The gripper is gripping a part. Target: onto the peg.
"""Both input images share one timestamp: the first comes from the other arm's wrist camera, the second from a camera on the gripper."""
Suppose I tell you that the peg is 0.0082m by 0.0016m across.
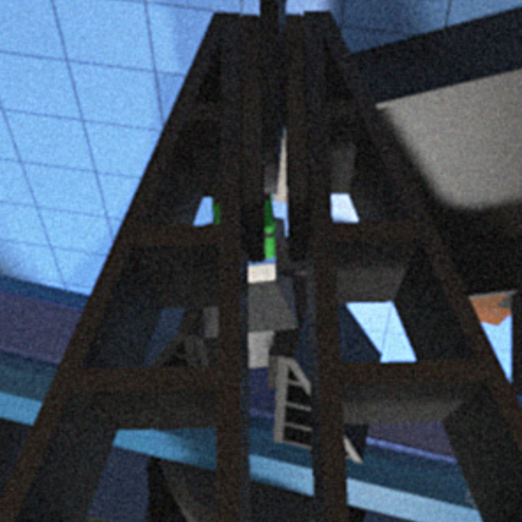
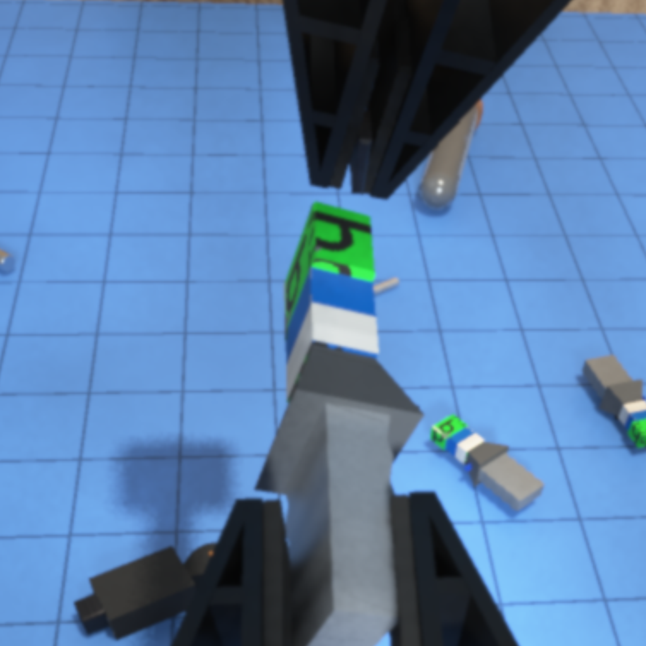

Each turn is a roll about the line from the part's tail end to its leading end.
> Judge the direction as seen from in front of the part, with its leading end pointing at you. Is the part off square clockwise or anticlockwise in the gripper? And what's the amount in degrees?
anticlockwise, 20°

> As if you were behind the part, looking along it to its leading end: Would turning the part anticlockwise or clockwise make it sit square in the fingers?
anticlockwise
